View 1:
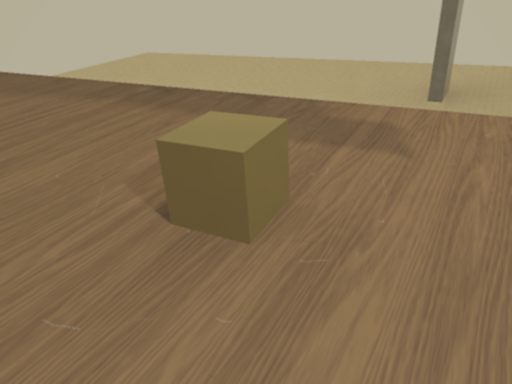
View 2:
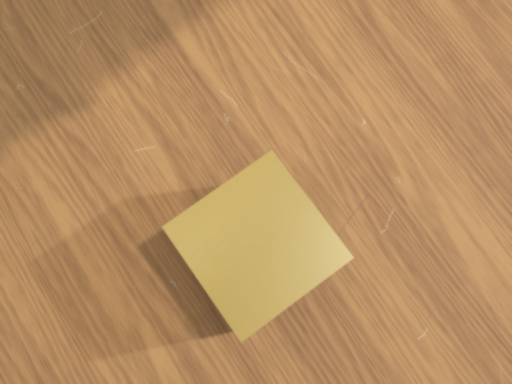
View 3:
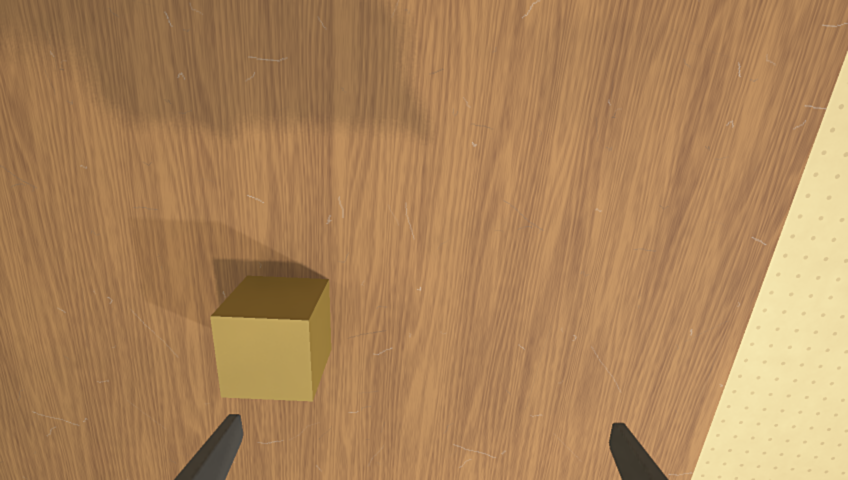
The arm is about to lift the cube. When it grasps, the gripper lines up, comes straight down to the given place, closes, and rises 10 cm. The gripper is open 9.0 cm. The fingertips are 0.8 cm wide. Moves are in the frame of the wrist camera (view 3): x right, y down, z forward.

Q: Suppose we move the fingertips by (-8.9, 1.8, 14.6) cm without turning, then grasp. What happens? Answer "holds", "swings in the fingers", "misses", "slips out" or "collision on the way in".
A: holds

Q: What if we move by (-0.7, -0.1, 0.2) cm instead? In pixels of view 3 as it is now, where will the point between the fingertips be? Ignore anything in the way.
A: (398, 421)

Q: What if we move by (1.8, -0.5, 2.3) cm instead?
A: (485, 381)

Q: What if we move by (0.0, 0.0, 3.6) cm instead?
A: (425, 383)

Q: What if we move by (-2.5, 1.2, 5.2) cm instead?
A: (355, 403)

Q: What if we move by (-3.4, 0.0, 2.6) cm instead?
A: (313, 393)

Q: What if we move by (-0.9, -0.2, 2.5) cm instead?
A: (396, 387)

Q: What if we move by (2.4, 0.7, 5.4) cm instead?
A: (492, 387)
